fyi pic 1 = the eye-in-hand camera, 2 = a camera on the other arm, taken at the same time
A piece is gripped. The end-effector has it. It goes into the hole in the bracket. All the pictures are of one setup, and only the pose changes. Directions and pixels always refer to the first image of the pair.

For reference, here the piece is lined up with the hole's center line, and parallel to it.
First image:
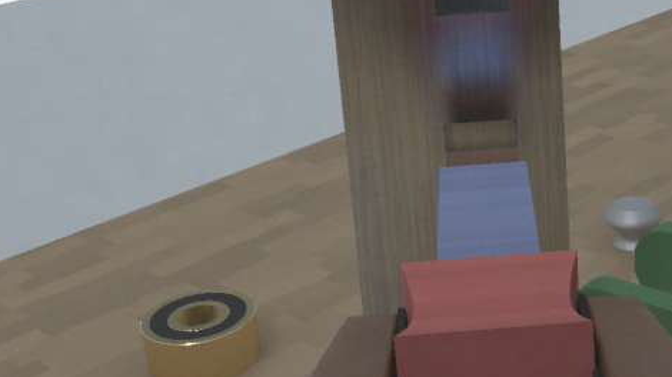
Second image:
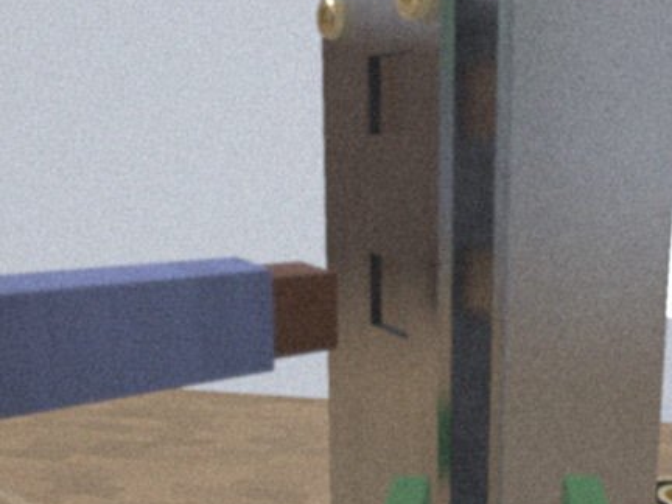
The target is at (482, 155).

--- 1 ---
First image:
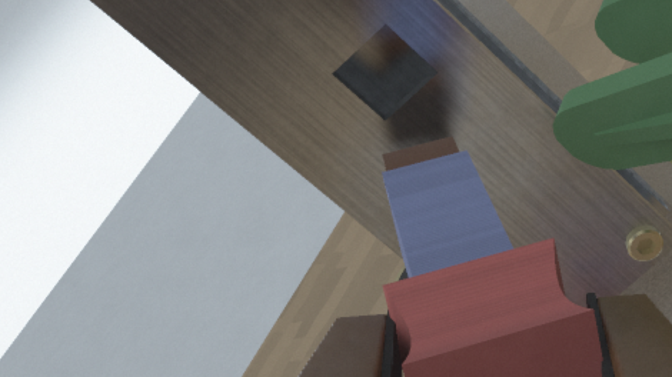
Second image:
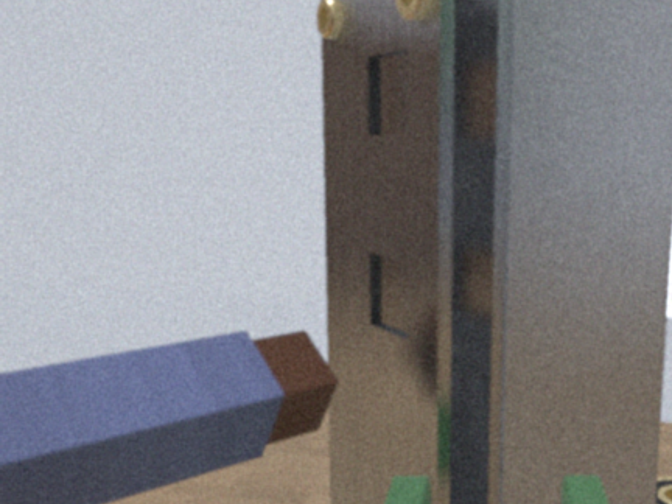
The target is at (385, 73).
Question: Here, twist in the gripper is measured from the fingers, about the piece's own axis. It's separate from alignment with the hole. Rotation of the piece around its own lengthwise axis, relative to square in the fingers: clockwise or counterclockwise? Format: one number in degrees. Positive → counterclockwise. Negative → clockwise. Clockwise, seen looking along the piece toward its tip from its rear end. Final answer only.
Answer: 7
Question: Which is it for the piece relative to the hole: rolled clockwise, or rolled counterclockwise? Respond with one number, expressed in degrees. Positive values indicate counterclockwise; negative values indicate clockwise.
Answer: -33
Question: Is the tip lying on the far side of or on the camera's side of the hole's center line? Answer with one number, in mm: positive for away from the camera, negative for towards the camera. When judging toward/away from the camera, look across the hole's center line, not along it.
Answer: 14.5
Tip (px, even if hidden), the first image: (424, 175)
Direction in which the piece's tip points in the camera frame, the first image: [-0.24, -0.31, 0.92]

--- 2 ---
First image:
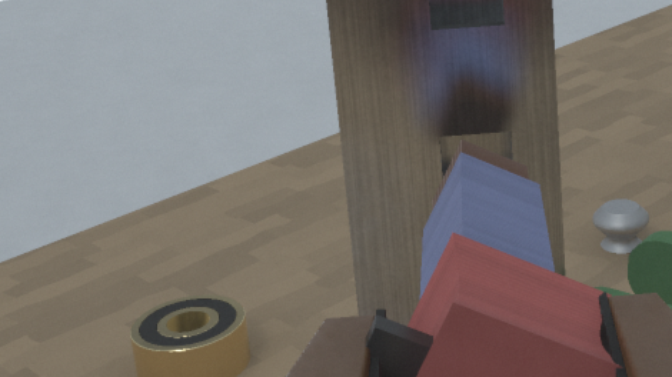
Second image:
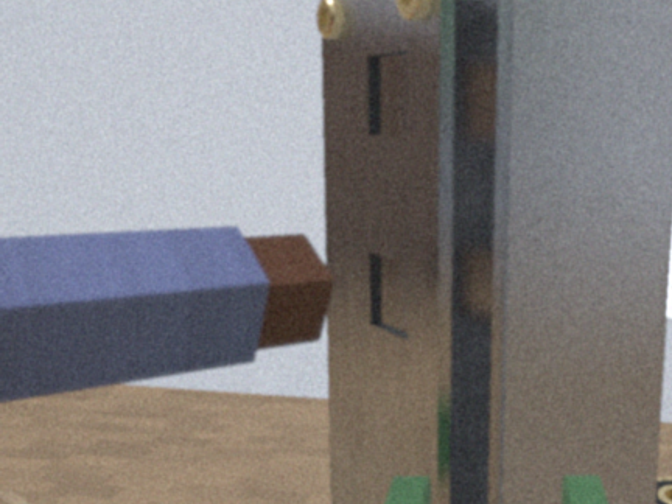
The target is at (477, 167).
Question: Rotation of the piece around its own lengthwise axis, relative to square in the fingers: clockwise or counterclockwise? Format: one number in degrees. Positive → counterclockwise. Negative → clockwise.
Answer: -28
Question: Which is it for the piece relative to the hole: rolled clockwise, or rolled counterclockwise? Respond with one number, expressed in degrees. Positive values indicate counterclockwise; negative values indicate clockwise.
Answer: -28
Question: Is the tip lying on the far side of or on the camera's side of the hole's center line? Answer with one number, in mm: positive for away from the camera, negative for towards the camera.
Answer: -2.8
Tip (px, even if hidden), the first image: (479, 181)
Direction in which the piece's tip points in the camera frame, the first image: [-0.07, -0.29, 0.95]

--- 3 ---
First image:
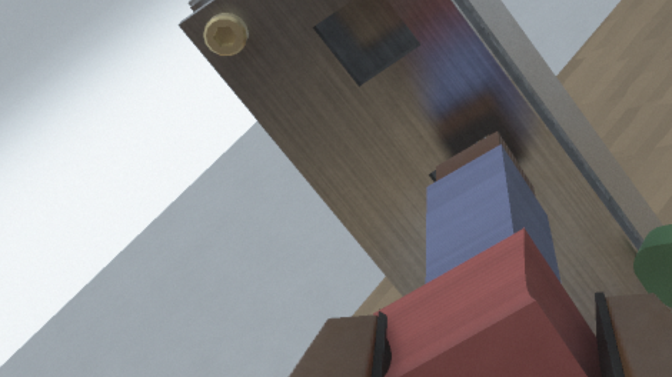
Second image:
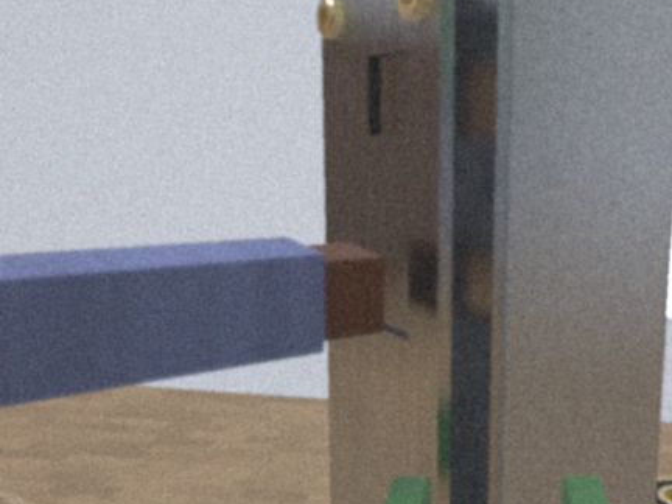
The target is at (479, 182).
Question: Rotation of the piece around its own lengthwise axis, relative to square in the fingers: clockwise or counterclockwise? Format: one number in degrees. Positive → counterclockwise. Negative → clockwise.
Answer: 27
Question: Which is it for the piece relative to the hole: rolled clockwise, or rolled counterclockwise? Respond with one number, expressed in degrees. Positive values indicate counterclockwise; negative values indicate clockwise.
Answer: -4
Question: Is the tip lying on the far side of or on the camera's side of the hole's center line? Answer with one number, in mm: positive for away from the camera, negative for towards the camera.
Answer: -3.5
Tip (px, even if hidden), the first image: (485, 175)
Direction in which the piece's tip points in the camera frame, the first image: [-0.09, -0.31, 0.95]

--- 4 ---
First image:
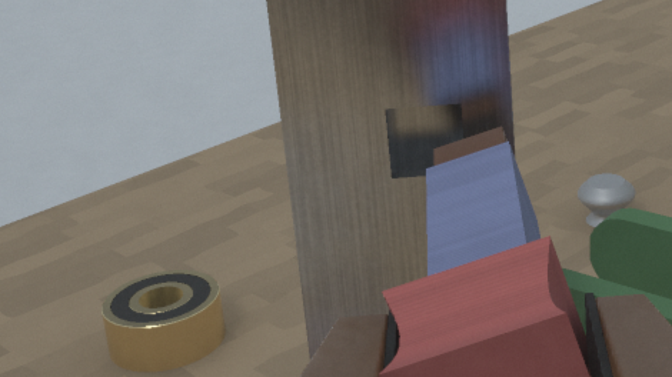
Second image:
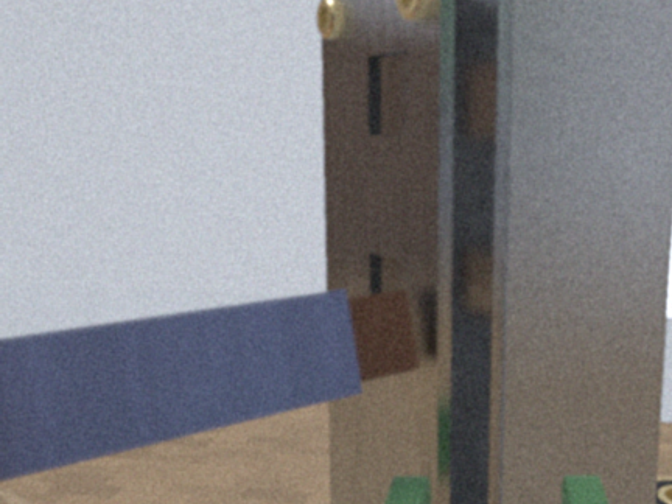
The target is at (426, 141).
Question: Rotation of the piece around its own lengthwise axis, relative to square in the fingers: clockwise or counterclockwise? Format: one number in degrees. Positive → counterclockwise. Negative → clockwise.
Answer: 15
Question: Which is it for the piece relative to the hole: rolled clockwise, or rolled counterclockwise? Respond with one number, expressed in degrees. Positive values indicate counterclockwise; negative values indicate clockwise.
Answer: 15
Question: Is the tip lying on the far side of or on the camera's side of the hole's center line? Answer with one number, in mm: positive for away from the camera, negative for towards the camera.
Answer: 3.4
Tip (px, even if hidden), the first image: (479, 166)
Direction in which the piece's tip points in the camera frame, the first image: [-0.10, -0.34, 0.94]
